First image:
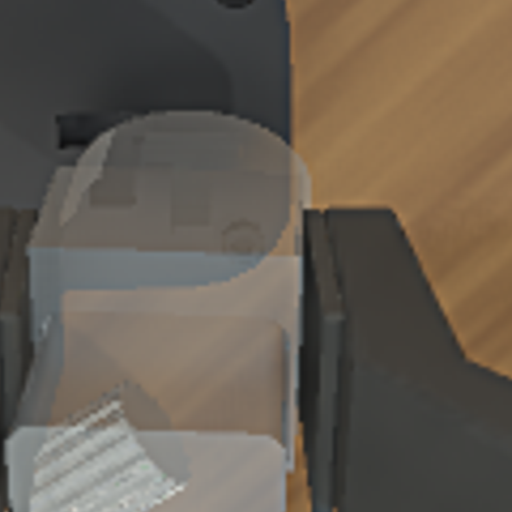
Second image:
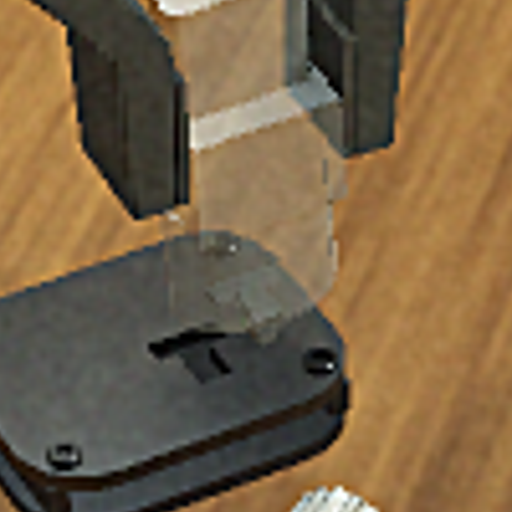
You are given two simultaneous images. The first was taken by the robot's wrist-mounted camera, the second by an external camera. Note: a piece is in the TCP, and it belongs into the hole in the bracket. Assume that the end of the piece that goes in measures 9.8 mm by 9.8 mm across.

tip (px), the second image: (257, 332)
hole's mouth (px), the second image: (198, 355)

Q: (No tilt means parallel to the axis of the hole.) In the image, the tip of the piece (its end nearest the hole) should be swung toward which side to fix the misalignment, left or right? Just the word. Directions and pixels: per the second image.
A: left

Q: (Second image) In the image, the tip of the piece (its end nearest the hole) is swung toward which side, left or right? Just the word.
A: right
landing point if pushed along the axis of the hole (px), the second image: (257, 333)
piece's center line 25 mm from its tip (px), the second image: (244, 195)
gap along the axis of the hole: 0 mm
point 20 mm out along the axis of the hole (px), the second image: (194, 243)
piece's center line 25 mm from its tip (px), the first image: (181, 259)

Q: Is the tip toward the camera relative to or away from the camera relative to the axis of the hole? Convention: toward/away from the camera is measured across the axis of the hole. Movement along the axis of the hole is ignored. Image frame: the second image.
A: away

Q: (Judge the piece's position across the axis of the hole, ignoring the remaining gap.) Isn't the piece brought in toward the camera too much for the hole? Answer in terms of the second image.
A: No
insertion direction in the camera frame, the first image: [0.02, -0.48, 0.88]

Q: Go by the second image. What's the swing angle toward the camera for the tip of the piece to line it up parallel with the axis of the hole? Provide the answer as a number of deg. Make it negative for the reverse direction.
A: 1.3

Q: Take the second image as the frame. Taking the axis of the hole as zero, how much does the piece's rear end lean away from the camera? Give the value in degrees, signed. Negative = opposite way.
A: -1.3
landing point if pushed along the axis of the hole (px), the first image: (197, 156)
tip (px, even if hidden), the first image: (197, 157)

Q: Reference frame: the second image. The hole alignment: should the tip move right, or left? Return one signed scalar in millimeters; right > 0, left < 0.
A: -8

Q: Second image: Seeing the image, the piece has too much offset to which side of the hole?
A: The right
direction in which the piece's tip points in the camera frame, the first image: [0.07, -0.48, 0.88]
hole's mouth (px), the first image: (110, 160)

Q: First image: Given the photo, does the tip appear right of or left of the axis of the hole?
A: right

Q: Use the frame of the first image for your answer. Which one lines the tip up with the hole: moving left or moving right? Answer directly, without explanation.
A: left

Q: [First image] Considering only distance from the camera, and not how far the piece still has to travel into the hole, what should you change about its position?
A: Move it farther from the camera

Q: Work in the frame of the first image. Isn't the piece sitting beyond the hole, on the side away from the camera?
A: No
